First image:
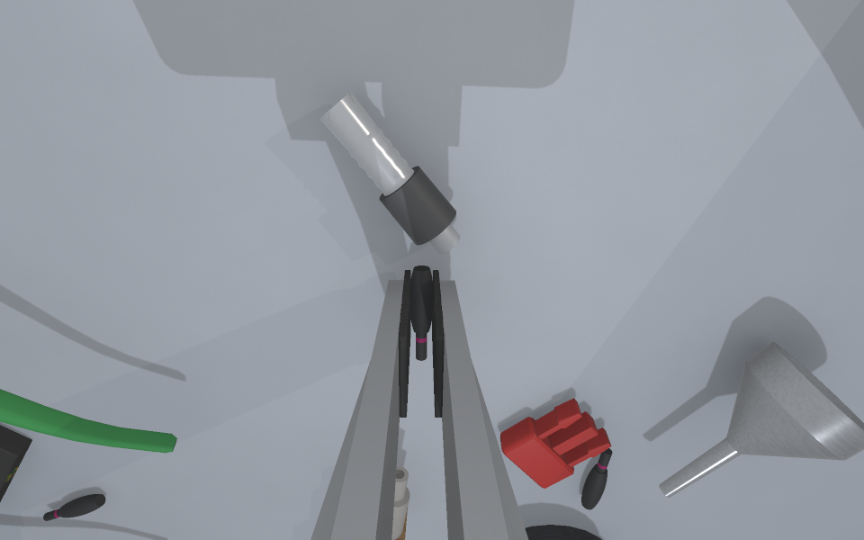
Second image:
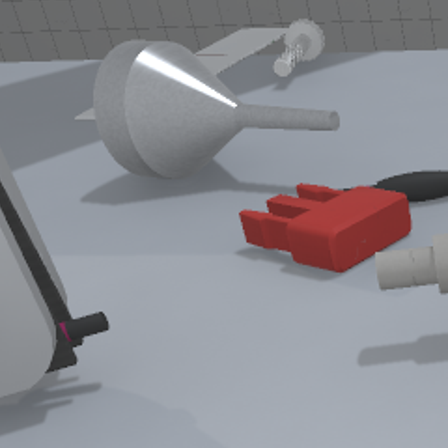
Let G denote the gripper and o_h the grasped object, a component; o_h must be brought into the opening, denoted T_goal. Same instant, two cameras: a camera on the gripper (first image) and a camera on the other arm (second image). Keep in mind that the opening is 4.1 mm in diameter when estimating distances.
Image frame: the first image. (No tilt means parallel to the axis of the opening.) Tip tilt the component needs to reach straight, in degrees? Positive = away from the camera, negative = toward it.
+6.3°

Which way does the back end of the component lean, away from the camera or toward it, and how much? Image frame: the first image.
Away from the camera, 6.3 degrees.

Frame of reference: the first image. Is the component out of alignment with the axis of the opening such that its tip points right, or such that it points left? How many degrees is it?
right, 9.0°

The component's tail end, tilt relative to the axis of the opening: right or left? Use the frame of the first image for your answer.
left

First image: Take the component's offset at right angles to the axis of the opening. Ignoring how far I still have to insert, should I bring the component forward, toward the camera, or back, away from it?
I should bring it forward.

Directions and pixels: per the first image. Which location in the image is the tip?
(421, 357)

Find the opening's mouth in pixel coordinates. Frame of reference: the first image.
(398, 474)

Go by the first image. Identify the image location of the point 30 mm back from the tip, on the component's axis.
(421, 270)

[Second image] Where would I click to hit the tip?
(105, 320)

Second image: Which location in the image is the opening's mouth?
(378, 271)

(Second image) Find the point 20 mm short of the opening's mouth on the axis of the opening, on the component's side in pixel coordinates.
(269, 283)

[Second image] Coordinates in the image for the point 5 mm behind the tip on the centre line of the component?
(77, 328)

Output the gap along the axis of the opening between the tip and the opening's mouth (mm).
50.6 mm

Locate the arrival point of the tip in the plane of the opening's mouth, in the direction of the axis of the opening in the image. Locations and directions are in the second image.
(381, 288)

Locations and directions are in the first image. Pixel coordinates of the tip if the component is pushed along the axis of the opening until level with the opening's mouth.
(400, 465)
